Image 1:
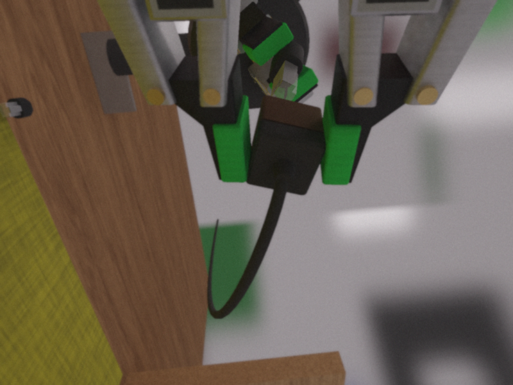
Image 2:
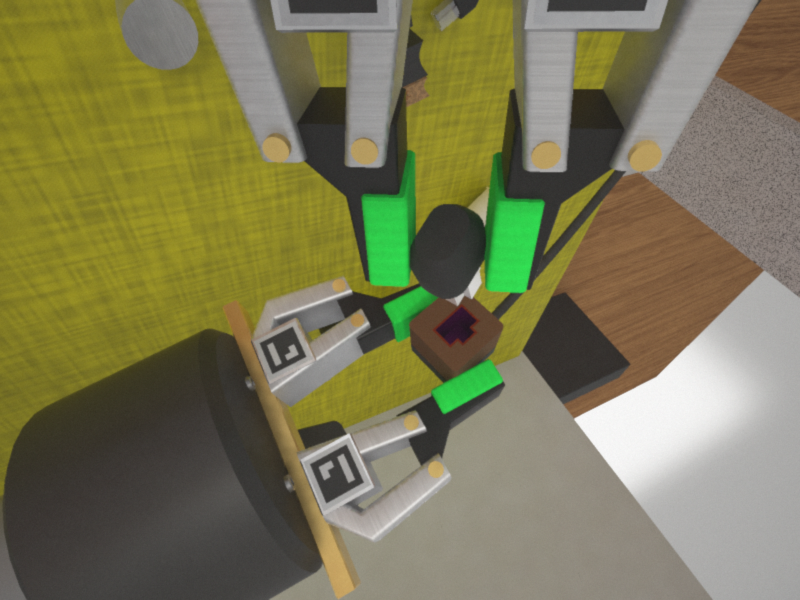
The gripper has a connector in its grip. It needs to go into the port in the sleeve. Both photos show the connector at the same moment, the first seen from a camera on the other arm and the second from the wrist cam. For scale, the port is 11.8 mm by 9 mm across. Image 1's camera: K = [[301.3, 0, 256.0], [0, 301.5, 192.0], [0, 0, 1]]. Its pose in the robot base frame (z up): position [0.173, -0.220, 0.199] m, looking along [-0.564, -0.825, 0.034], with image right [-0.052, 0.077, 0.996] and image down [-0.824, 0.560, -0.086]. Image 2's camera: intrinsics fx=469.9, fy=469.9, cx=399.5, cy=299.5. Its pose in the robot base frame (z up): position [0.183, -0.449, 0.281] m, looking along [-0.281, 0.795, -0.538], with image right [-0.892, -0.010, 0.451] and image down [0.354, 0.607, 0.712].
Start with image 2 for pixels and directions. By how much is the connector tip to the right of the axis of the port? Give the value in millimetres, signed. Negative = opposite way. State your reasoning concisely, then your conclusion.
Tip at (458, 281), port at (456, 325)
Gap along the axis ≈ 28.5 mm
Pushed straight in, it lands at (452, 322)
Its miss has a component of 3.7 px to the left
Scale that way ≈ 3.18 px/mm
Offset = 3.7 / 3.18 = 1.2 mm
=> -1.2
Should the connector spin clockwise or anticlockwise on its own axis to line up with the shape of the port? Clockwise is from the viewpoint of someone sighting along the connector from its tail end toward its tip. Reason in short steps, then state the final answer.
Across its tip, its midline runs from (446, 300) to (469, 263)
Matched to the port, that would run from (442, 297) to (473, 266)
So it's rolled about 14° anticlockwise
=> Clockwise
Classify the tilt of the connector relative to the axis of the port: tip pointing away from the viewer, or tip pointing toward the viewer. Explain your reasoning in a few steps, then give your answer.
Tip at (458, 281)
30 mm back along its center line: (443, 237)
If it were straight, that would be at (467, 214)
The difference has a component of 23.0 px toward the viewer
At about 4.15 px/mm, that's 23.0 / 4.15 = 5.5 mm
Its tail end leans asin(5.5 / 30) = 11° that way, so its tip points away from the viewer
=> Away
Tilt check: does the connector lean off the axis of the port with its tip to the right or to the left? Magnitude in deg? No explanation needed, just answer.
8° right
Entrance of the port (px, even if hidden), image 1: (284, 127)
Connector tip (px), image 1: (282, 93)
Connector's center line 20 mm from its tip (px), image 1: (286, 66)
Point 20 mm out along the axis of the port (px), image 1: (285, 103)
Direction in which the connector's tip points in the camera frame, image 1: [-0.13, 0.82, -0.55]
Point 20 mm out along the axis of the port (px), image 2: (460, 298)
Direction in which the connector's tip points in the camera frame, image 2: [0.21, 0.26, 0.94]
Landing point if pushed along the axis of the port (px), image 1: (281, 127)
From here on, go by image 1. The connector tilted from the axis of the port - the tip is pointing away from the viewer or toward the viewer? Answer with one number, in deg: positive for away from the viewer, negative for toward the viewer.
13
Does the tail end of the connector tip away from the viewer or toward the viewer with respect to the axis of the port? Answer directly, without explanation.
Toward
